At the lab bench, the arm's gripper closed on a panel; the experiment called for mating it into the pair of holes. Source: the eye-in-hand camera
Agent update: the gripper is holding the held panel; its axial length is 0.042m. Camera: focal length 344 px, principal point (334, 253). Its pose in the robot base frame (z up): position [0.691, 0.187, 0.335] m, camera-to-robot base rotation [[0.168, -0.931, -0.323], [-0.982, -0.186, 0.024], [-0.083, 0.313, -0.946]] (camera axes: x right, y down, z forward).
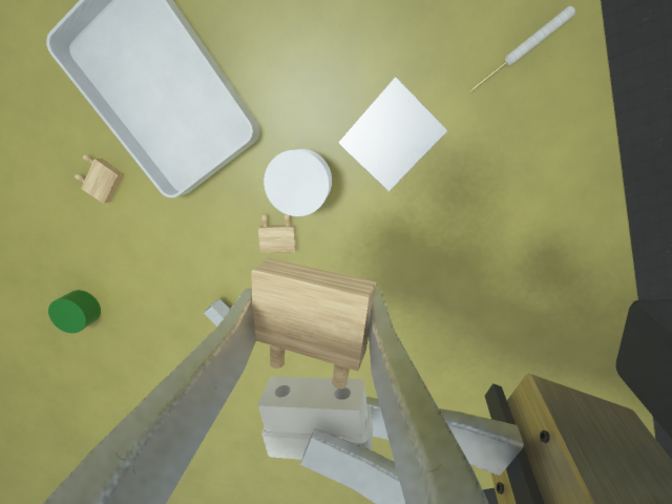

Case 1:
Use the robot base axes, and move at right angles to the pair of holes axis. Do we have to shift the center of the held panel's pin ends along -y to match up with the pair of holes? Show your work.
Move right ≈ 0.4 mm, along [0.29, -0.92, -0.27]
Move farther from the camera ≈ 6.2 mm, along [0.00, 0.28, -0.96]
y: 0.4 × -0.92 + 6.2 × 0.28 = 1.4 mm
=> No
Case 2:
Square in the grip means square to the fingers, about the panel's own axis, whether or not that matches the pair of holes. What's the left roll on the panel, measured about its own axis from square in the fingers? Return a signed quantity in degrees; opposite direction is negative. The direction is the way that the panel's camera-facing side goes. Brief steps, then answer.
Across its leading end, its midline runs from (270, 362) to (346, 386)
Square in the fingers, that would run from (266, 370) to (348, 378)
So it's rolled about 16° left
=> 16
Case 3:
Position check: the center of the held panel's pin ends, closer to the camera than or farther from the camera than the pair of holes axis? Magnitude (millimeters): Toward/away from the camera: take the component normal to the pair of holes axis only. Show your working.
Leading end at (307, 374), pair of holes at (312, 392)
Gap along the axis ≈ 14.8 mm
Pushed straight in, it lands at (313, 403)
Its miss has a component of 11.7 px closer to the camera
Scale that way ≈ 1.88 px/mm
Offset = 11.7 / 1.88 = 6.2 mm
=> Closer, 6.2 mm
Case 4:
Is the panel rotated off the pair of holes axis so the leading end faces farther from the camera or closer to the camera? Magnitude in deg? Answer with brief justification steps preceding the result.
If it were straight, the panel would be seen about 50° from end-on
It's seen about 46° from end-on
Its rear end leans 50 - 46 = 4° closer to the camera, so its leading end points farther from the camera
=> Farther, 4 degrees
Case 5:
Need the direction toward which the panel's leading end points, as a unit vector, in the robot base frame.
[-0.99, -0.08, -0.09]
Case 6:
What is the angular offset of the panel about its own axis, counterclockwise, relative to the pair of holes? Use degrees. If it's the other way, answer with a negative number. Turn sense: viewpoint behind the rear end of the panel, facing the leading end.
-9
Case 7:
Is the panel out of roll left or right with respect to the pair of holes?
Left
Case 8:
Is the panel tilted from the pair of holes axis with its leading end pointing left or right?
Left
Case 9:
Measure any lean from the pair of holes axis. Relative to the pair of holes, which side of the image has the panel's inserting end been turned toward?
Left
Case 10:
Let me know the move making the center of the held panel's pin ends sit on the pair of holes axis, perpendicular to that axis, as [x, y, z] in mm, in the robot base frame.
[0.1, 1.4, -6.1]
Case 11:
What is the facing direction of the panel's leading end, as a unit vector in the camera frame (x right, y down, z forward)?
[-0.08, 0.91, 0.41]
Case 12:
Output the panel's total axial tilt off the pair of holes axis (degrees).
12 degrees
